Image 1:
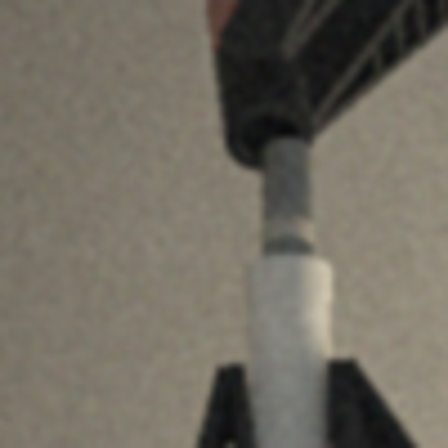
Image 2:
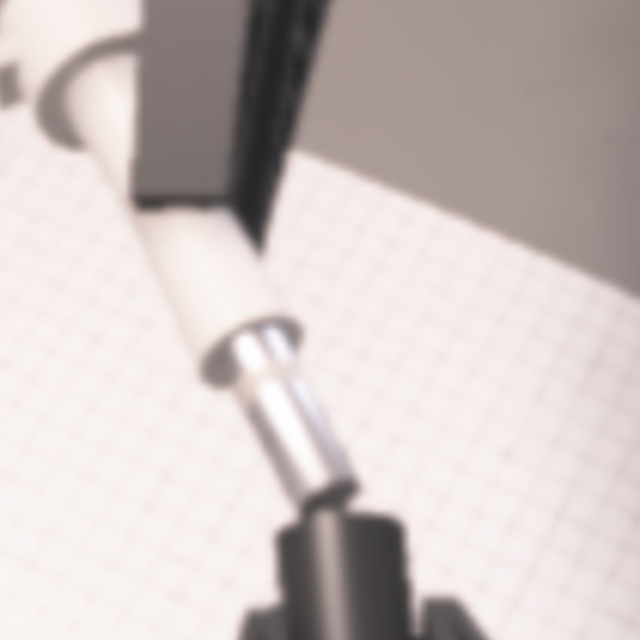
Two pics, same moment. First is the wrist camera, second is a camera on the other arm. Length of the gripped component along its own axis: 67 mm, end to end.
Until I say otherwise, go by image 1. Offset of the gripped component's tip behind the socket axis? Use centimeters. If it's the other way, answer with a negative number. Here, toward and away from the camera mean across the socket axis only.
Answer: 0.07

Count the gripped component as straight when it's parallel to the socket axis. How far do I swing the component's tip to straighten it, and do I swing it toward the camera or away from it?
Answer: 19.5°, away from the camera

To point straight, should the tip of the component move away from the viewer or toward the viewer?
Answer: away

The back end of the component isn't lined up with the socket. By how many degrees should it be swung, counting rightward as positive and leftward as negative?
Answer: +9.0°

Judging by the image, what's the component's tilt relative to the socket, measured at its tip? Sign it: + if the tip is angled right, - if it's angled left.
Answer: 9.0°
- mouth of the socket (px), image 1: (269, 137)
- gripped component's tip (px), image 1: (287, 150)
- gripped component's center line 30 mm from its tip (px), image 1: (288, 379)
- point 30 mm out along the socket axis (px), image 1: (301, 313)
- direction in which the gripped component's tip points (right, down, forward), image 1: [0.00, -0.97, 0.26]
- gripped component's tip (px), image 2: (329, 500)
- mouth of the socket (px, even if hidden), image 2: (339, 532)
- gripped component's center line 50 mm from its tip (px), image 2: (122, 114)
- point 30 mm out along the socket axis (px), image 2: (309, 228)
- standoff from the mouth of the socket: 0.23 cm
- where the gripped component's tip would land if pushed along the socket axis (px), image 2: (332, 526)
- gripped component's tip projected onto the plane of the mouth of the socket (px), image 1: (284, 139)
